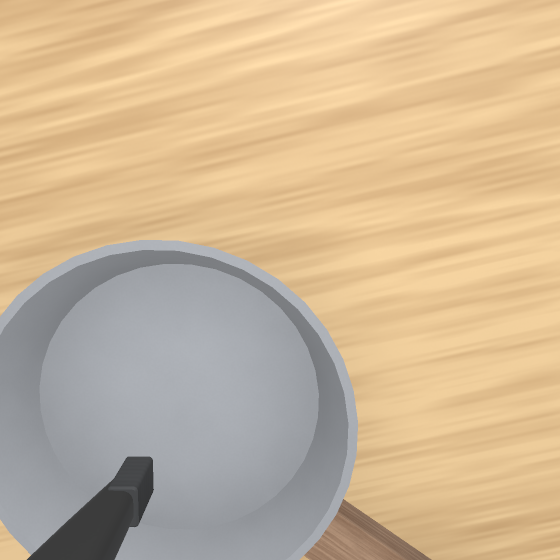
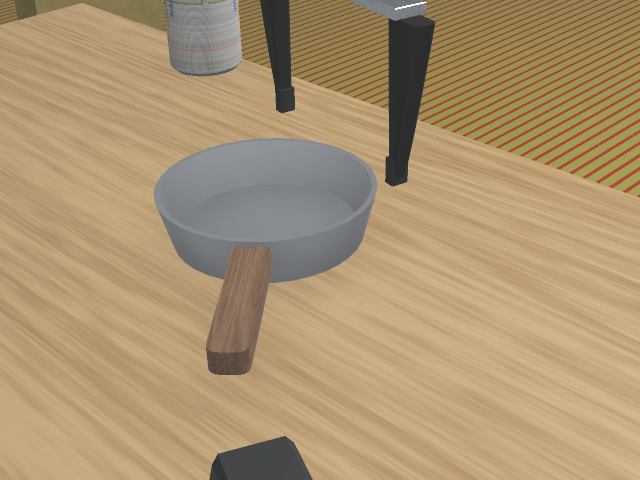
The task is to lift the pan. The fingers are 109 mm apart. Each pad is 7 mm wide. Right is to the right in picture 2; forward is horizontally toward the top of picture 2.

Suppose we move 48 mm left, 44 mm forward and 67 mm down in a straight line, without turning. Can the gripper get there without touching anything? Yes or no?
No
